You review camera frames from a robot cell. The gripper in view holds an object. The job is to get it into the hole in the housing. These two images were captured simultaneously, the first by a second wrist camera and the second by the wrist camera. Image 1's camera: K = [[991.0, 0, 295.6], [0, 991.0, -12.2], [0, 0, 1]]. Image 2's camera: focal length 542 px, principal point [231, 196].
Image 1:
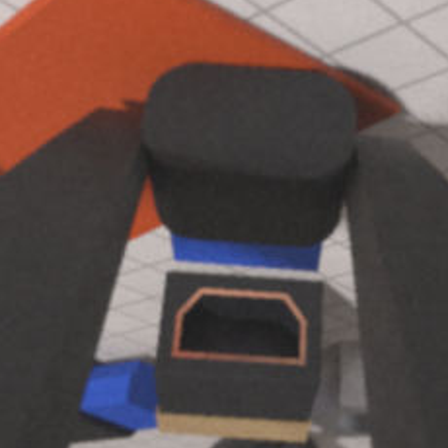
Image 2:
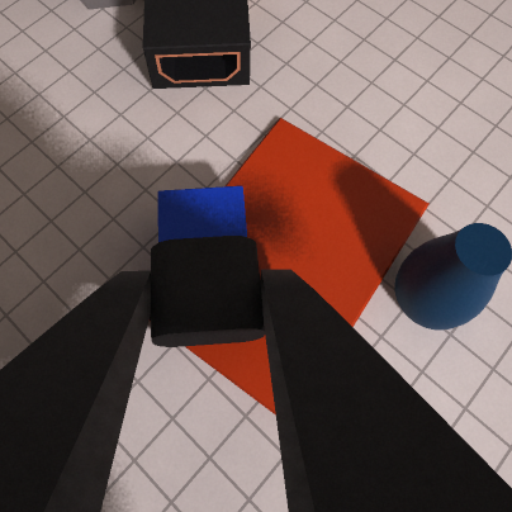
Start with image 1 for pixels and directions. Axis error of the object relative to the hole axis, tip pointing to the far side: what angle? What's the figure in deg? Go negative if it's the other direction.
1
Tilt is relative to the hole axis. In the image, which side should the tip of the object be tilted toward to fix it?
Left
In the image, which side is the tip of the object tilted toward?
Right
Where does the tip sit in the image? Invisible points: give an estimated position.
[249, 234]
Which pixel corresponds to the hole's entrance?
[241, 325]
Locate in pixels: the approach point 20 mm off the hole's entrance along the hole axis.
[244, 285]
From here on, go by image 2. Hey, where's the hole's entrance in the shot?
[199, 68]
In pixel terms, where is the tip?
[201, 196]
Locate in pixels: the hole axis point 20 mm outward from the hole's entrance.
[200, 127]
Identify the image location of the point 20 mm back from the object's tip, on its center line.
[205, 272]
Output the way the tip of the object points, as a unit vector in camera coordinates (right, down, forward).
[-0.07, -0.89, 0.44]
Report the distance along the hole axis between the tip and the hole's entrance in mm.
40.8 mm
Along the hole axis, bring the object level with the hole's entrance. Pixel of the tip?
[199, 68]
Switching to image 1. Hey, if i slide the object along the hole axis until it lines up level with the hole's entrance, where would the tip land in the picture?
[241, 325]
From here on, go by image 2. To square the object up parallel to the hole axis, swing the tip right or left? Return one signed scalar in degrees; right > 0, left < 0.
2
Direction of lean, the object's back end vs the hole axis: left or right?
Right
